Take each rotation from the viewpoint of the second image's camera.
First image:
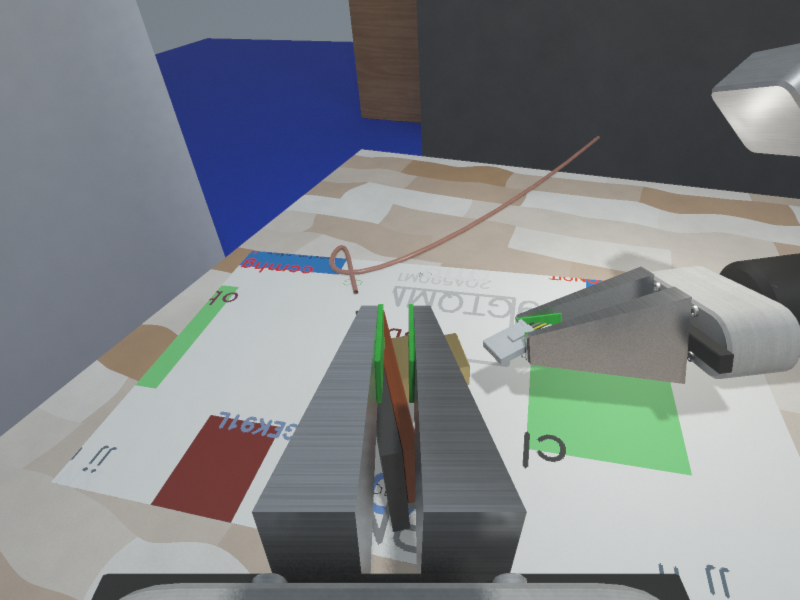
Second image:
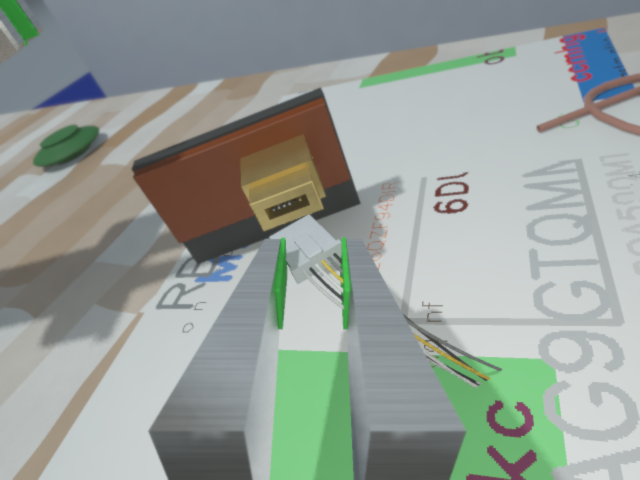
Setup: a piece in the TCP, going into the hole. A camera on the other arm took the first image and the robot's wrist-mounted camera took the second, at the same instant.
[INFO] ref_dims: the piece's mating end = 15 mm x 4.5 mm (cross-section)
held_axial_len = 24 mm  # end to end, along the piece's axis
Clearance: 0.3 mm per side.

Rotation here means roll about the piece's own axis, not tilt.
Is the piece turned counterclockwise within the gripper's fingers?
yes
